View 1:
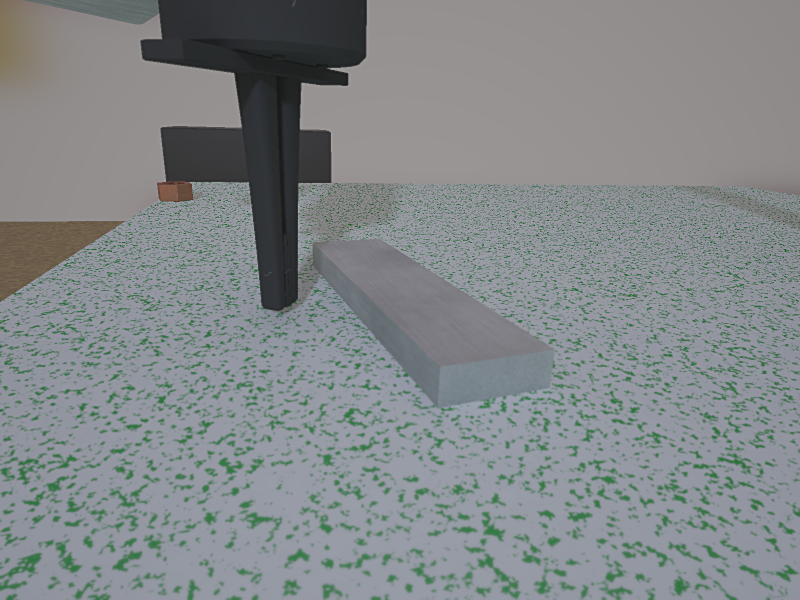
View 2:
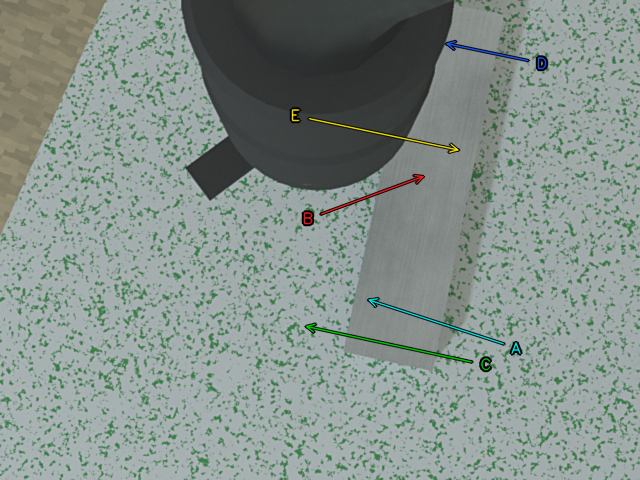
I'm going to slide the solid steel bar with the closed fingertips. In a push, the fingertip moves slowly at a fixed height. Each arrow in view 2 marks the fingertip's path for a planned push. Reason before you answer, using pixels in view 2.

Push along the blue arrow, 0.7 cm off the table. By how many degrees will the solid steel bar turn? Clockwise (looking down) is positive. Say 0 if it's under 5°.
Center of mass: [423, 182]
Path: [528, 60] to [446, 43]
Looking along the push, its line passes 7.4 cm right of the center of mass.
Pushing on the right turns it counterclockwise.
Answer: -16
